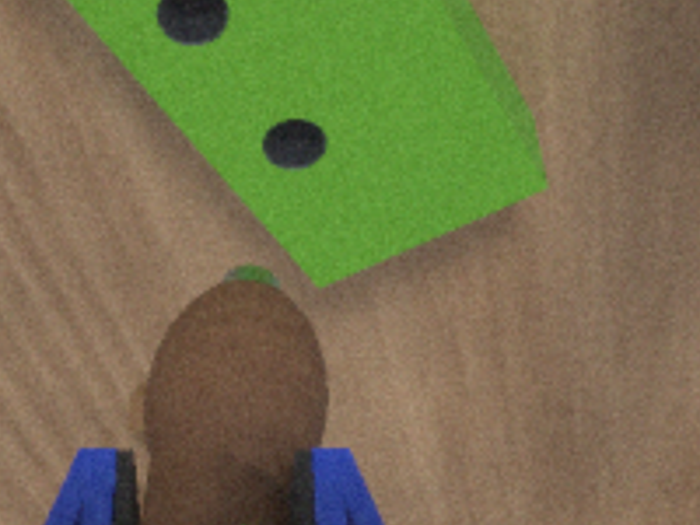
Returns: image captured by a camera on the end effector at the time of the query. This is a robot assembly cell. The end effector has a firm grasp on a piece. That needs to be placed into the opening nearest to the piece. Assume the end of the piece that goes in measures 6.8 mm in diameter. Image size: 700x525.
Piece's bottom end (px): [251, 285]
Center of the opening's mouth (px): [294, 144]
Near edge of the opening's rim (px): [294, 120]
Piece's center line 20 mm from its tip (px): [233, 424]
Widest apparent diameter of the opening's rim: 61 px
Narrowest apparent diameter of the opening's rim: 47 px
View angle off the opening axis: 41°
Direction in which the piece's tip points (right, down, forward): [0.11, -0.82, 0.56]
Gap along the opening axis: 28 mm
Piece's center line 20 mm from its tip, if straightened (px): [254, 430]
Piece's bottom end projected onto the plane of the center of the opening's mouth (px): [247, 115]
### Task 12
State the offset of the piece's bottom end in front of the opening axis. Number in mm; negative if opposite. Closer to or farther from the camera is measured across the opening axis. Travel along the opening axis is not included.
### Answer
5
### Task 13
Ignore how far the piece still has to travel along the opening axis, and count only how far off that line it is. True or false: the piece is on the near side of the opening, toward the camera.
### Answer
True
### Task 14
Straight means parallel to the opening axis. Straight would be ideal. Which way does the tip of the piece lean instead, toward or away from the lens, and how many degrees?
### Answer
Away from the lens, 3°
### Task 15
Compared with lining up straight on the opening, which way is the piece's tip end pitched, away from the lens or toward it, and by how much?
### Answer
Away from the lens, 3°
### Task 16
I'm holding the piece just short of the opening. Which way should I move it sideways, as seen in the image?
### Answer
Right.
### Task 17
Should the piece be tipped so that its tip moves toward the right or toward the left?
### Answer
Its tip should move toward the left.
